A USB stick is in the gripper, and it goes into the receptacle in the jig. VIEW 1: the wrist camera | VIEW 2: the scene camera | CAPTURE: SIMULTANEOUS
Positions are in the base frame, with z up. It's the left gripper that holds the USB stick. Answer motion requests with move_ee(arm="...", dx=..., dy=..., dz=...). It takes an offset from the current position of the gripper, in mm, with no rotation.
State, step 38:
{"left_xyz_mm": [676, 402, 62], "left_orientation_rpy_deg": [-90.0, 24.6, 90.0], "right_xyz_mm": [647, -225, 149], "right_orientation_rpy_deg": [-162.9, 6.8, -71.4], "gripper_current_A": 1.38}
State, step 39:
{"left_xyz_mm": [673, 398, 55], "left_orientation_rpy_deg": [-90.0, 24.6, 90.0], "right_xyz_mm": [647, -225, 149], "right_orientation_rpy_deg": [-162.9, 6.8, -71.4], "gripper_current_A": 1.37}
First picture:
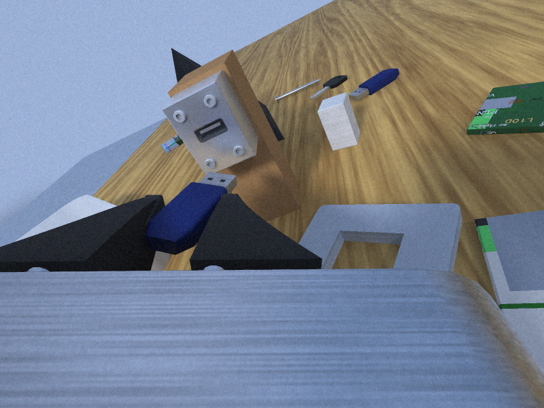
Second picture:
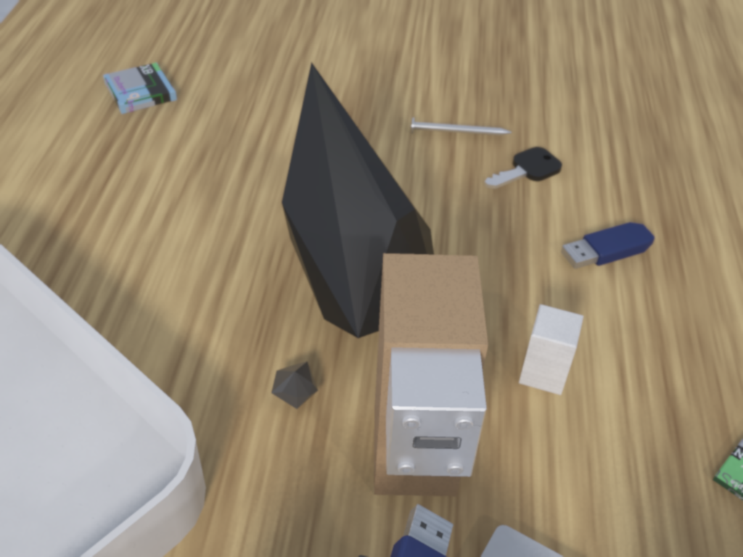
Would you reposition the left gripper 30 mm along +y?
move_ee(arm="left", dx=0, dy=30, dz=0)
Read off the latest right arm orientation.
[-162.9, 6.8, -71.4]
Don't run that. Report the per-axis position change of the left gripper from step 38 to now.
[-3, -4, -7]
